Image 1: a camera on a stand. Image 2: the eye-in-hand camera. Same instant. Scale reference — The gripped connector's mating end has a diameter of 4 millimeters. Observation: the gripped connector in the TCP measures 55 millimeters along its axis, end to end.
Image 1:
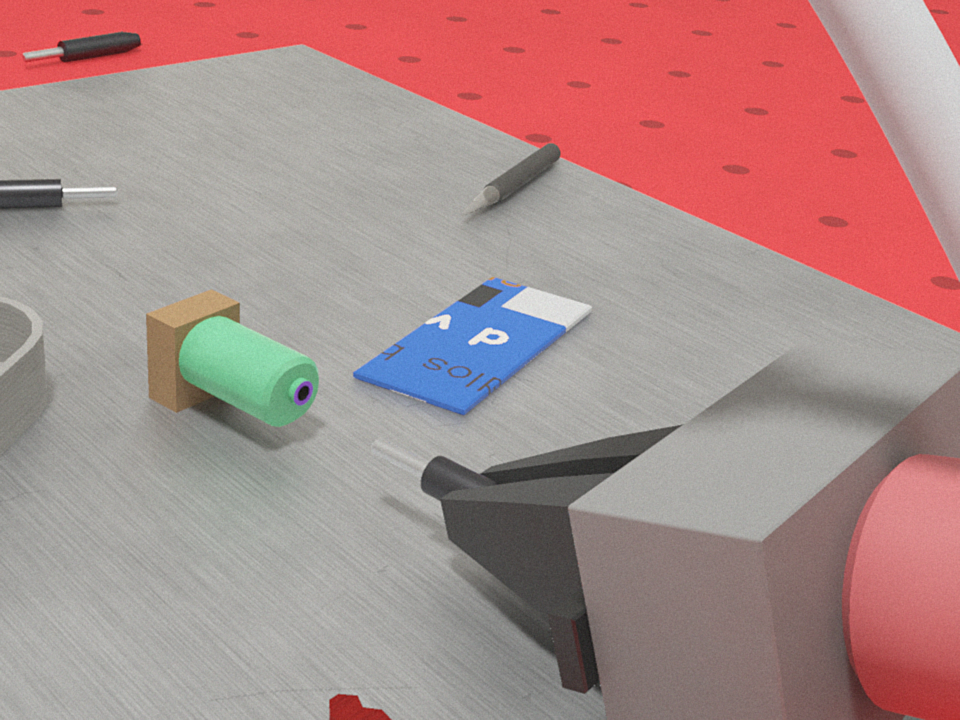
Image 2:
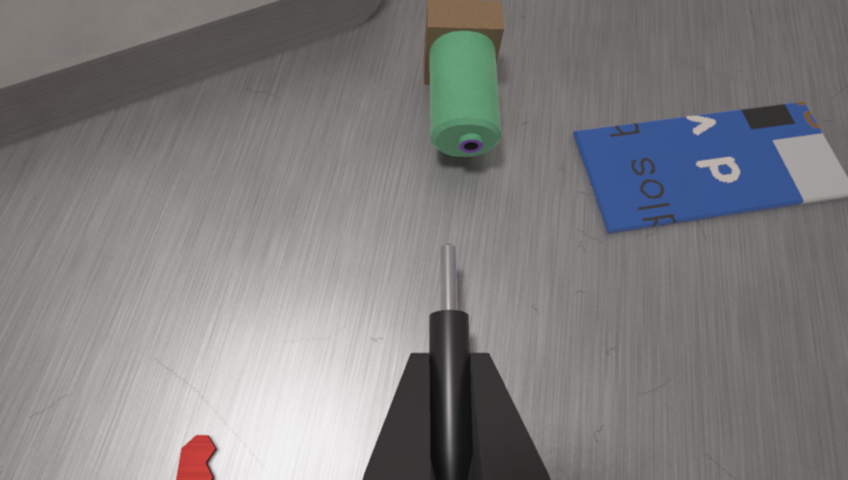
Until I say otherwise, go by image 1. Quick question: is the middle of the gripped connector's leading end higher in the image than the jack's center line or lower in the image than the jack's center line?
lower

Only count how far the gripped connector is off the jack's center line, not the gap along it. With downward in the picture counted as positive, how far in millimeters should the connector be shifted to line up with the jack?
-3.3 mm

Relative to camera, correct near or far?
Far

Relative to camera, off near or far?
Near

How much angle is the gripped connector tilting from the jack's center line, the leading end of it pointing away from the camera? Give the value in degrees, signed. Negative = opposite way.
0.7
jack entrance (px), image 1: (303,393)
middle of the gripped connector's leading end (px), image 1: (375,445)
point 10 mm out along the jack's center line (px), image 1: (332,407)
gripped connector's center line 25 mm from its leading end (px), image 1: (457,486)
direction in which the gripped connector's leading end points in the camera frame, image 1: [-0.77, -0.34, 0.55]
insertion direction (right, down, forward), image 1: [-0.77, -0.34, 0.54]
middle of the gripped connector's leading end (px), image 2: (448,245)
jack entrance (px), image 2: (471,146)
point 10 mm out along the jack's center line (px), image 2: (472,177)
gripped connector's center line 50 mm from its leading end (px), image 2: (451,462)
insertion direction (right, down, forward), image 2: [0.00, -0.91, 0.42]
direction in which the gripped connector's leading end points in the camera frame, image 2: [0.00, -0.91, 0.42]
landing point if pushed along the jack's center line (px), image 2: (445,142)
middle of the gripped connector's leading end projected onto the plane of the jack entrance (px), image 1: (282,397)
